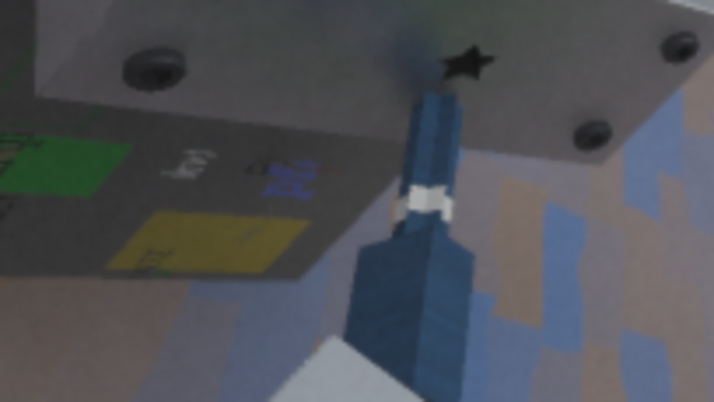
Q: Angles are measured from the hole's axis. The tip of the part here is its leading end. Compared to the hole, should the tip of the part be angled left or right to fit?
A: Left.
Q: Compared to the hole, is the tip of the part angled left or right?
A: Right.
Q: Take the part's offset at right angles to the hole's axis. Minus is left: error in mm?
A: -3 mm
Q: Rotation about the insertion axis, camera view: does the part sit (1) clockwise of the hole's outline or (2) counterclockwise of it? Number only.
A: 1
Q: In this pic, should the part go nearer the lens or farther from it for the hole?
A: Nearer
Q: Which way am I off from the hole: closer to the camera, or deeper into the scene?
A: Deeper into the scene.
